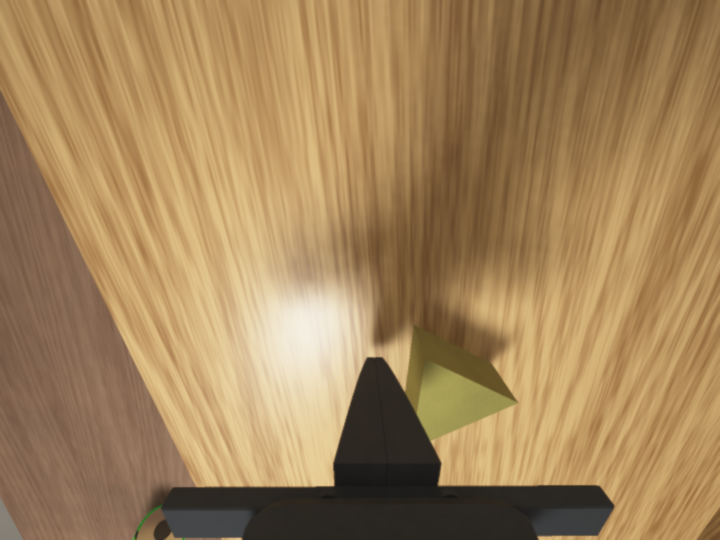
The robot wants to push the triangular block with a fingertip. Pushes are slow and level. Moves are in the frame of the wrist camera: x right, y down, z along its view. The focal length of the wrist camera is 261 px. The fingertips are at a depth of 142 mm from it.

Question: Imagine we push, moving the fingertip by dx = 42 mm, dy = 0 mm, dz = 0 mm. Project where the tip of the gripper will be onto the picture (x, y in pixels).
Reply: (452, 362)

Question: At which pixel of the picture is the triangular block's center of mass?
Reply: (442, 384)

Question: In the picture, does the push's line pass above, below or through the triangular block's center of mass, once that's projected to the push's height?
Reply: Above it

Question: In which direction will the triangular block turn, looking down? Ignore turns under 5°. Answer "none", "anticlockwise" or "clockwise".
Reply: clockwise

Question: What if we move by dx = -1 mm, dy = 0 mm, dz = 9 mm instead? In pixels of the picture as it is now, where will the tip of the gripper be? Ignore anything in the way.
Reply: (372, 356)

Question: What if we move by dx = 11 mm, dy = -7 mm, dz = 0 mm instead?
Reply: (395, 350)

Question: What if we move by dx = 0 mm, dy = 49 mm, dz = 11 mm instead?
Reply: (373, 438)

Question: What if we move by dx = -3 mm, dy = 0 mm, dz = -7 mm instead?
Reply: (370, 367)

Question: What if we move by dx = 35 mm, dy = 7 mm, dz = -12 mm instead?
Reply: (447, 384)

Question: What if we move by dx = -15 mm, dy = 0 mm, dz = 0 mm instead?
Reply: (347, 362)
